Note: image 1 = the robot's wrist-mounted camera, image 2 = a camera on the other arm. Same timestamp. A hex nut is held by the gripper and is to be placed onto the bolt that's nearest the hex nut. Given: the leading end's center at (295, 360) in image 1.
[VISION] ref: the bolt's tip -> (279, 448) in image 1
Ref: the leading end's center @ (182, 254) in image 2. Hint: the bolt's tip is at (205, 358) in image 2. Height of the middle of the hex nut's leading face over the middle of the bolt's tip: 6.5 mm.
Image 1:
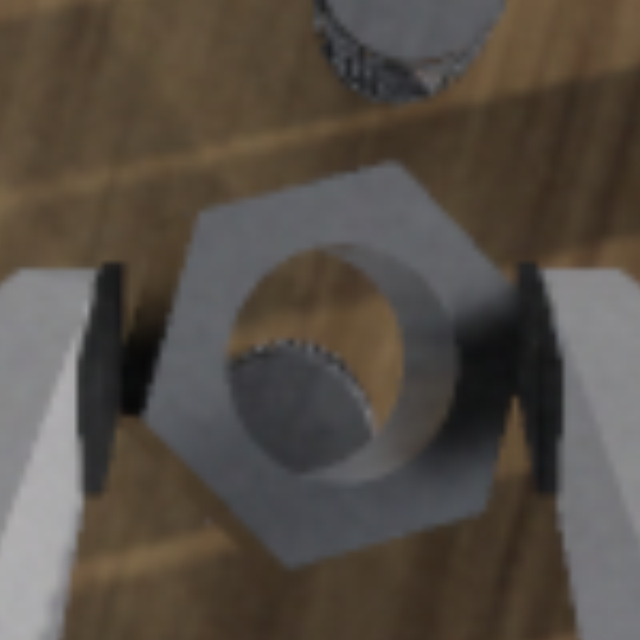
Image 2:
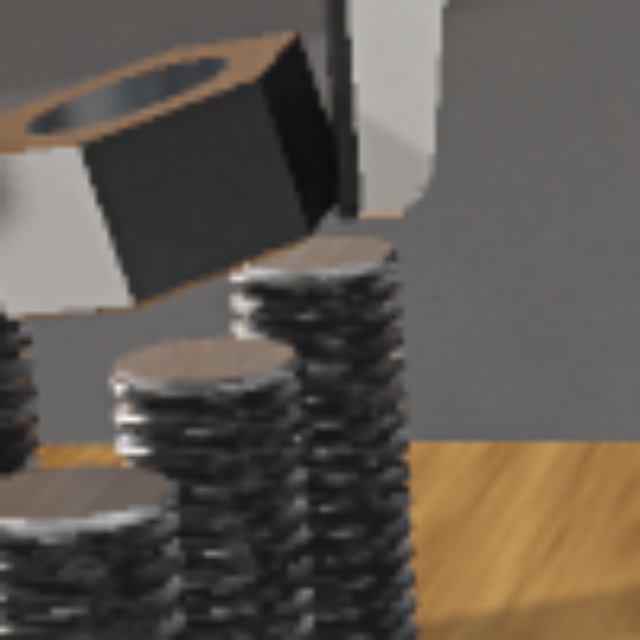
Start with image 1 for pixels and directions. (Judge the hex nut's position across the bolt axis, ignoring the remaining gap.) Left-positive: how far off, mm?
-0.8 mm
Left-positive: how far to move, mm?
0.8 mm
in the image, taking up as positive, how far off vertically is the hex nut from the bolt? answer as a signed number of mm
+4.4 mm
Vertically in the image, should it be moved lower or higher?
Lower
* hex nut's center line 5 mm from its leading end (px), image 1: (322, 362)
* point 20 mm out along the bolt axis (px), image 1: (272, 471)
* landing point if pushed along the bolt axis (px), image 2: (190, 380)
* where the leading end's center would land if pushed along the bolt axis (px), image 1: (296, 357)
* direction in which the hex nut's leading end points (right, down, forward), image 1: [-0.26, 0.04, 0.97]
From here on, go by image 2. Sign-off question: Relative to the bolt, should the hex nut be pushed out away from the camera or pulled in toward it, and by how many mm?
Out away from the camera, 4.4 mm
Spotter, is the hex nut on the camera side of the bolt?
Yes
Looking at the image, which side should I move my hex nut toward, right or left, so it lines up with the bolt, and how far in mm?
Right, 0.8 mm
